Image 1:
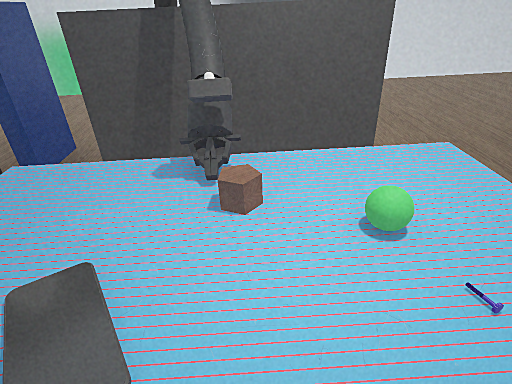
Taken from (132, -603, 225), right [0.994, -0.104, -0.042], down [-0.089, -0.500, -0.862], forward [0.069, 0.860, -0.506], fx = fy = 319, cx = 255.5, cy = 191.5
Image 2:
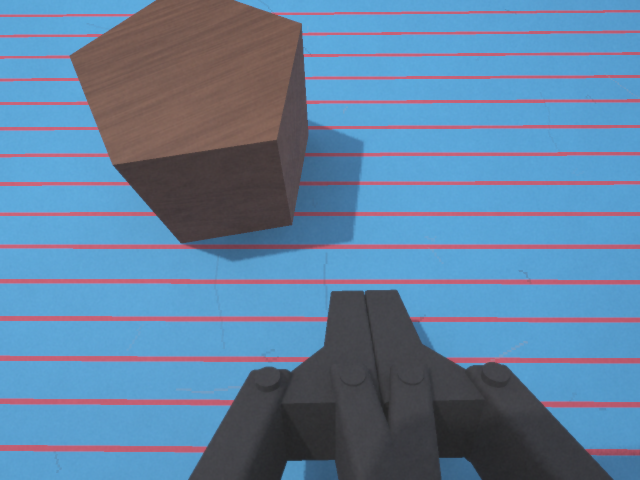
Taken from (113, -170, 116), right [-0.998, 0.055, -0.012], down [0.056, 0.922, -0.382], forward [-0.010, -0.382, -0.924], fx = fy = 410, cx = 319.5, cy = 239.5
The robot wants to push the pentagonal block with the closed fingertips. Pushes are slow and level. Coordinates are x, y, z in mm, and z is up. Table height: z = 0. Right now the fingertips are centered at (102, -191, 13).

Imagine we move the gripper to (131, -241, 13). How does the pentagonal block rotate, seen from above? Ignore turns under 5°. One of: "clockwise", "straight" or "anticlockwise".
anticlockwise
